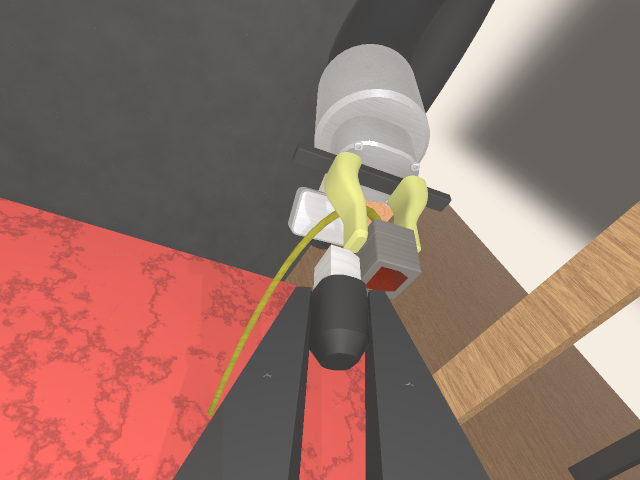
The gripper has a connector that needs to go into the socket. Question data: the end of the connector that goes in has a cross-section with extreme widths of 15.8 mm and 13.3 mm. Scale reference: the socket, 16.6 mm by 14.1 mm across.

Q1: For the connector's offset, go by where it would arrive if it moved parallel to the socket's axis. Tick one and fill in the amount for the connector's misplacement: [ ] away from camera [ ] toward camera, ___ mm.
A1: Toward camera, 18.1 mm
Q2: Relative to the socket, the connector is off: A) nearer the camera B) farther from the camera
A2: A
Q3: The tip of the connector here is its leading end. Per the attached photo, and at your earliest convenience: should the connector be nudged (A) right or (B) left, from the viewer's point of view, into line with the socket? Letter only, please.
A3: A
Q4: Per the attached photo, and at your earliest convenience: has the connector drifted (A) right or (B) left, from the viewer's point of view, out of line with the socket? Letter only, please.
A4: B
